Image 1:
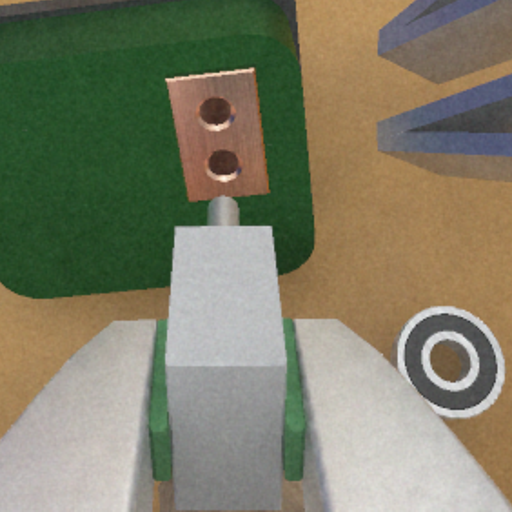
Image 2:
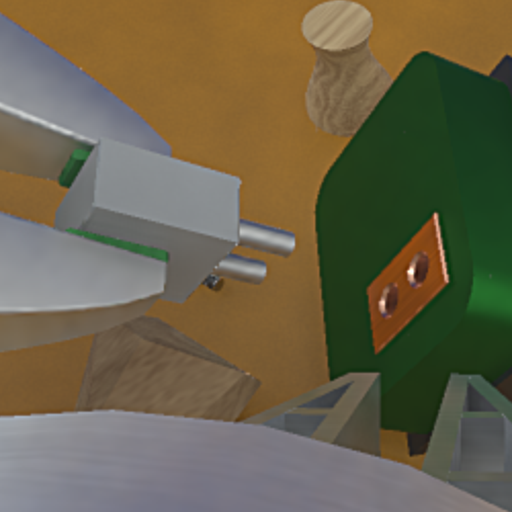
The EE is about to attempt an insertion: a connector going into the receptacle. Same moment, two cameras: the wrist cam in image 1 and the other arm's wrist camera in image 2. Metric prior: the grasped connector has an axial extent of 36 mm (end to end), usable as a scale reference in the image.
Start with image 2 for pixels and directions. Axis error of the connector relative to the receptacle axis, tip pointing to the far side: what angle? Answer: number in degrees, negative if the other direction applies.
1.5

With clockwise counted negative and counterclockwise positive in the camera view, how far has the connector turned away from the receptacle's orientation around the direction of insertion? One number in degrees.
-6.4°
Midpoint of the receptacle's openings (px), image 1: (219, 140)
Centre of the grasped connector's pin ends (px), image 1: (223, 239)
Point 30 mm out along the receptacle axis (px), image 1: (221, 247)
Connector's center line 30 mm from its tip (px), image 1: (226, 400)
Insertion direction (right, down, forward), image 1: [0.01, -0.47, 0.88]
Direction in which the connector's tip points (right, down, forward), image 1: [0.01, -0.44, 0.90]
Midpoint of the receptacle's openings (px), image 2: (403, 285)
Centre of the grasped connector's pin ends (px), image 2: (274, 259)
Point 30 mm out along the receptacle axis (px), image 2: (263, 253)
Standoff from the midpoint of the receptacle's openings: 27.5 mm
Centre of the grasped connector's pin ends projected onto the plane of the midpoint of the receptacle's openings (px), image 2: (402, 288)
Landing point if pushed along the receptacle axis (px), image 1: (221, 142)
